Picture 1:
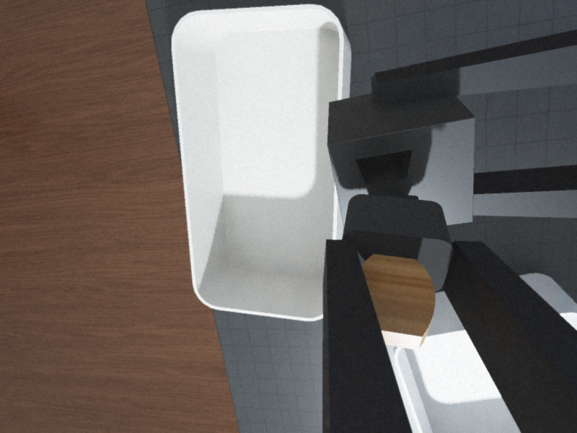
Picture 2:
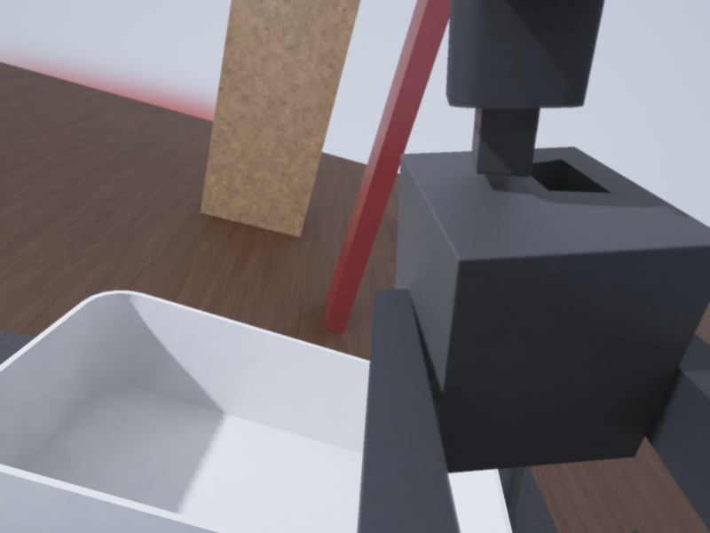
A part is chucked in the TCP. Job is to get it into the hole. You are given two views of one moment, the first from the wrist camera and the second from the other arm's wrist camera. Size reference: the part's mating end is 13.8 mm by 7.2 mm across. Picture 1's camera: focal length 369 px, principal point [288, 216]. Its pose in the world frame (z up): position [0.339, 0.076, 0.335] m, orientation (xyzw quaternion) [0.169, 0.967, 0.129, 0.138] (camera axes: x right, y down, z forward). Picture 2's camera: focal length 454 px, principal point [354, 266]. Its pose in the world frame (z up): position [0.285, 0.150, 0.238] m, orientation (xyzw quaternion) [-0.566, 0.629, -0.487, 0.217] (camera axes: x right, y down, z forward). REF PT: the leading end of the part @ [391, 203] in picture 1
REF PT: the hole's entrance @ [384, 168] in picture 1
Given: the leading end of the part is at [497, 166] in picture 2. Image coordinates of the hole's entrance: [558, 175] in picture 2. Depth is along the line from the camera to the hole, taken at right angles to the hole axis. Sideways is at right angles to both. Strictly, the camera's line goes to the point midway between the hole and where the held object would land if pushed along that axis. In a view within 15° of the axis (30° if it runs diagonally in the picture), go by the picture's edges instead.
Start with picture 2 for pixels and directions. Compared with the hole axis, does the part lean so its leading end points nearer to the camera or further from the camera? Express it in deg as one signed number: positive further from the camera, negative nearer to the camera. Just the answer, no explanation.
-5.6
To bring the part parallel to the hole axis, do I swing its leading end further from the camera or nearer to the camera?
Further
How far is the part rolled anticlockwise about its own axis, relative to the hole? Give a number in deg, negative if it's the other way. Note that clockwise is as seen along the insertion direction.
-13.6
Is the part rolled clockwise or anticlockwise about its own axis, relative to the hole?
Clockwise
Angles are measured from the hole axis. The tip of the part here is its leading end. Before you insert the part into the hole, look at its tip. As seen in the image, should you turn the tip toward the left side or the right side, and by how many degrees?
The left side, 2.5 degrees
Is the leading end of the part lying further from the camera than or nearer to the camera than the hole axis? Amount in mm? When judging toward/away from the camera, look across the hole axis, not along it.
Nearer, 5 mm
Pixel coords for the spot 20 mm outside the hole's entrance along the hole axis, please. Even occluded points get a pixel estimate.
[590, 35]
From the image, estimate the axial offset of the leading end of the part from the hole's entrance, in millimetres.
2 mm
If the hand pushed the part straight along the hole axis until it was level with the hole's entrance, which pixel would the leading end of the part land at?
[495, 180]
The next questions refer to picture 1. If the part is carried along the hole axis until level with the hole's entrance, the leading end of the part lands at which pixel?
[390, 199]
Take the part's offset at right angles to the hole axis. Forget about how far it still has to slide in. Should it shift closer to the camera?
Yes
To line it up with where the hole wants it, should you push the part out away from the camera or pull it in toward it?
Pull in
